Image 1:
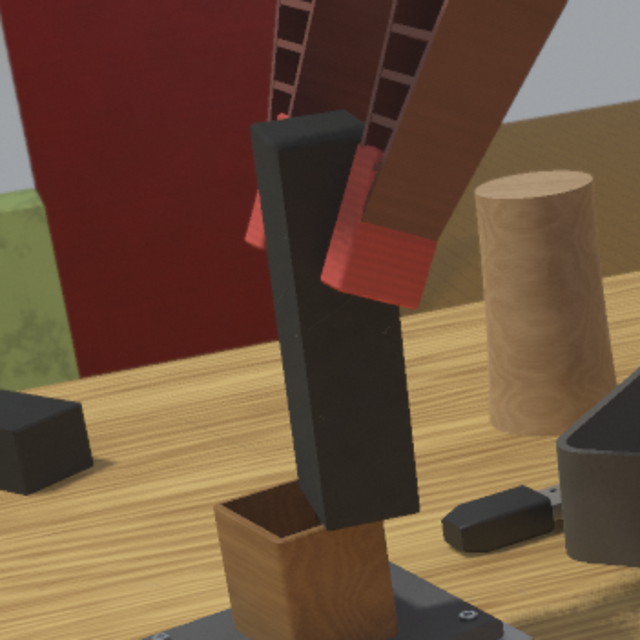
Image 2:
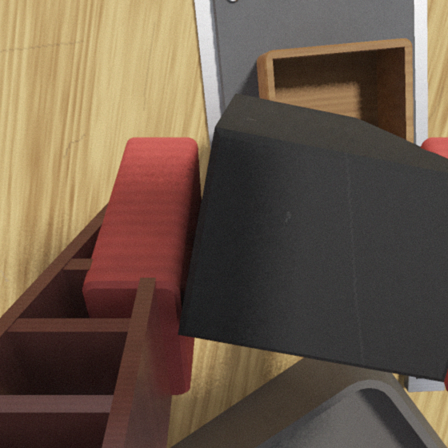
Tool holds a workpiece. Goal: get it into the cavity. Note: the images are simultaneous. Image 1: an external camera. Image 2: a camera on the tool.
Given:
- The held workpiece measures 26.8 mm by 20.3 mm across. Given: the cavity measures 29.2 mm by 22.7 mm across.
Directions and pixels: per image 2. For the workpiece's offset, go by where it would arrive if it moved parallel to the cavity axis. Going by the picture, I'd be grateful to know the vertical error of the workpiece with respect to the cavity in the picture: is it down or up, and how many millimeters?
Down, 10 mm

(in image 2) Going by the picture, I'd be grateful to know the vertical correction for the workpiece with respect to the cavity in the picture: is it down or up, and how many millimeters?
Up, 10 mm

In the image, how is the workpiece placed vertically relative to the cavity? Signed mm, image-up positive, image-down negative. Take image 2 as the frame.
-10 mm

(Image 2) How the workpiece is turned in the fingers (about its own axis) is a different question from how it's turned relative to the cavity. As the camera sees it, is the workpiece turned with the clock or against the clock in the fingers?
with

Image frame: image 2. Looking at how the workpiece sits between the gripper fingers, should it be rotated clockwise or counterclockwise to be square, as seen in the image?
Counterclockwise

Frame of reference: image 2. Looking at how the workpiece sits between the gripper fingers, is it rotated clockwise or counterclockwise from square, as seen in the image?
Clockwise

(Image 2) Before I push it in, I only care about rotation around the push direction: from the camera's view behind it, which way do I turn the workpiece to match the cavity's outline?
Counterclockwise

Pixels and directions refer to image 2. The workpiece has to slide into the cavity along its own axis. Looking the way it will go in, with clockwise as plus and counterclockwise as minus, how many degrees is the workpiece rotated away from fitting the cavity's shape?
+16.2°

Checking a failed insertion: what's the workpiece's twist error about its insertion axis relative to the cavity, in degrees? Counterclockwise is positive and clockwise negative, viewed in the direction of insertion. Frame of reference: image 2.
-16.2°

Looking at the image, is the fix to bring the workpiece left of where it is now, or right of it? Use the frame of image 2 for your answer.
The fix is to bring it right.

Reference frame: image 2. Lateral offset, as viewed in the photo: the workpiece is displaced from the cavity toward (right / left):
Left

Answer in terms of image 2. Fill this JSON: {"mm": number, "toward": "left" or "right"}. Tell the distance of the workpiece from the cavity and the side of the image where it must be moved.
{"mm": 12, "toward": "right"}

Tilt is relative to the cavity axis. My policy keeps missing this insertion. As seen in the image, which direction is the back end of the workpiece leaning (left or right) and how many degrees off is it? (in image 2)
Left, 2.6 degrees

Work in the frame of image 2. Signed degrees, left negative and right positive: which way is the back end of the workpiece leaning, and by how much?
-2.6°

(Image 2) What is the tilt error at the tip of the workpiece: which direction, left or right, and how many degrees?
Right, 2.6°
